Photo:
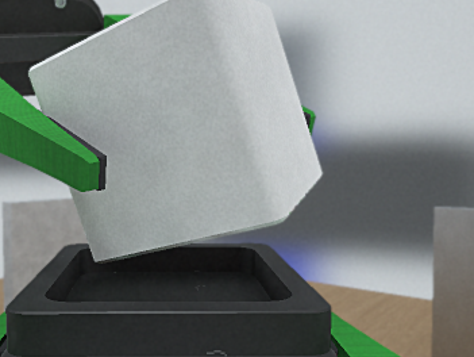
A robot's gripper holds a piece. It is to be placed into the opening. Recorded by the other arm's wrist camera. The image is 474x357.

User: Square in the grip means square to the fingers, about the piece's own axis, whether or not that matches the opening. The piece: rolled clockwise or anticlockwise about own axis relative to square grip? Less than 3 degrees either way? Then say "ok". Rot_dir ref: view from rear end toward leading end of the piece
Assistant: anticlockwise
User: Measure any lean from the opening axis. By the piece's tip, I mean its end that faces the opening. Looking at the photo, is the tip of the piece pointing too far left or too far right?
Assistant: It's pointing too far right.
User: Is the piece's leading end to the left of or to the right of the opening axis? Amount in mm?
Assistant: 13.4 mm right
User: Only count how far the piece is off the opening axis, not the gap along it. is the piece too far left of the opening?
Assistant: no
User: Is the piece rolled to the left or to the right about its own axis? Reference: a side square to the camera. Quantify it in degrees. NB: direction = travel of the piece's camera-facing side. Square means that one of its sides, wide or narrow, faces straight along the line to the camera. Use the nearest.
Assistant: 24.5 degrees left
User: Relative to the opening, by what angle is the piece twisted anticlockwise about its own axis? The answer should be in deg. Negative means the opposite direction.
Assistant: -27.7
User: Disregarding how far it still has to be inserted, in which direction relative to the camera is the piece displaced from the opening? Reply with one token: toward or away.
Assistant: toward
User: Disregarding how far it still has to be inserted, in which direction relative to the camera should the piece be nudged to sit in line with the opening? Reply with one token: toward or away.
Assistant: away
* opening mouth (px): [167, 268]
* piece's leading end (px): [216, 217]
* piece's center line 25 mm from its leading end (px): [187, 129]
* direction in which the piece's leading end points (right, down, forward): [0.32, 0.94, 0.07]
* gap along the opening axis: 14.9 mm
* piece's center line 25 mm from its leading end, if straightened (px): [217, 124]
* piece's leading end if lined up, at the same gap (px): [167, 215]
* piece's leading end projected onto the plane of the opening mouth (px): [216, 271]
